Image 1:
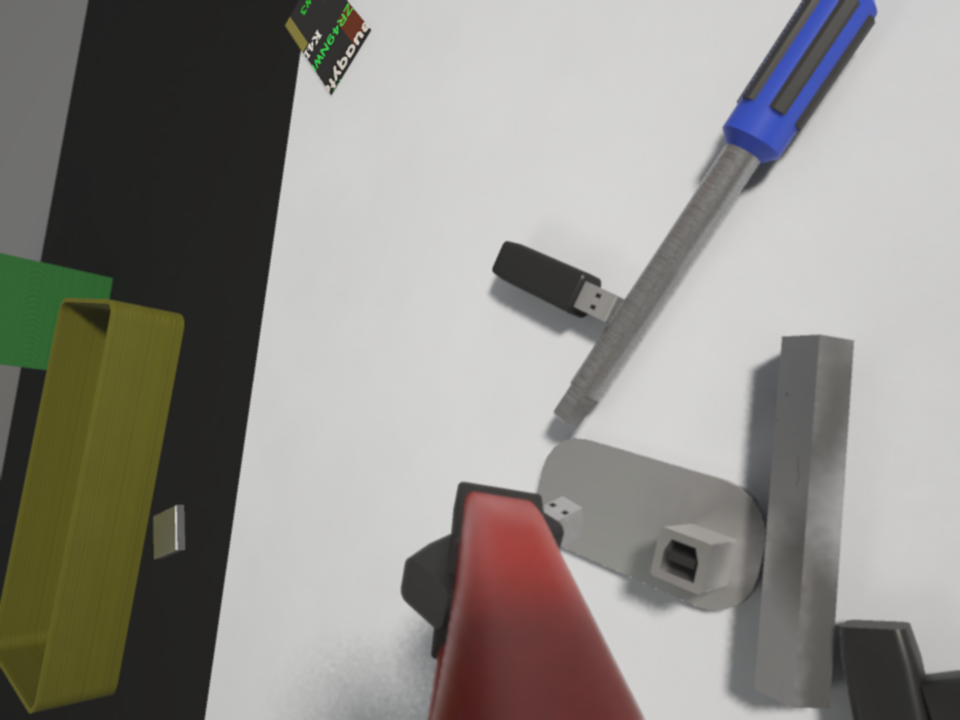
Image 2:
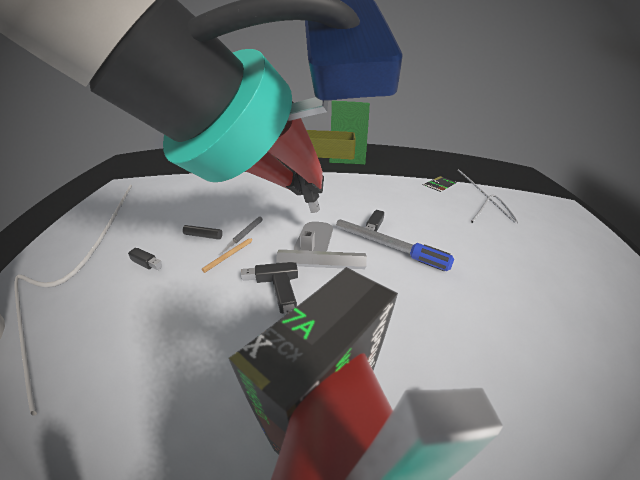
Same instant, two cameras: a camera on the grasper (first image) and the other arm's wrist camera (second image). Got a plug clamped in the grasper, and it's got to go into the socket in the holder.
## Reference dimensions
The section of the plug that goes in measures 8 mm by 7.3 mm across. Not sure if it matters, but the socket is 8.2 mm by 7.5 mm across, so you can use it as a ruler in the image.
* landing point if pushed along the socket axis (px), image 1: (595, 513)
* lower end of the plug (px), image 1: (569, 514)
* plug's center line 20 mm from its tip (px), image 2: (310, 192)
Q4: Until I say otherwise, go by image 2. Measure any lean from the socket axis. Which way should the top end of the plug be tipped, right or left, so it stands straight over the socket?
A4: It should be tipped right.
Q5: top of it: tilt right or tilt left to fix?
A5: right
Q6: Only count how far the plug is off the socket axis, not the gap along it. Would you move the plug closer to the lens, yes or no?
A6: Yes
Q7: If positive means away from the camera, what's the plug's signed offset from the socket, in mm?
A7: +22 mm
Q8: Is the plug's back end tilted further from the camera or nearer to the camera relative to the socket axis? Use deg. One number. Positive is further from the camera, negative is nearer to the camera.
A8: 2
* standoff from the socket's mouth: 12 mm
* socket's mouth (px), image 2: (307, 233)
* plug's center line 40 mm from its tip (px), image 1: (448, 579)
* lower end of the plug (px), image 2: (315, 210)
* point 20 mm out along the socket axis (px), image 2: (307, 214)
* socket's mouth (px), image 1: (680, 559)
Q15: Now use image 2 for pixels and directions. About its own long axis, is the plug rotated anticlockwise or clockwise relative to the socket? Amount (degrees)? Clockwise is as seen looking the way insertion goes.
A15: clockwise, 11 degrees
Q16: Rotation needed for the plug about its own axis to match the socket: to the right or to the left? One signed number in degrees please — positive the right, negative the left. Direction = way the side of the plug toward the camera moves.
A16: 11
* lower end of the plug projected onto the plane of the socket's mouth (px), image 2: (315, 221)
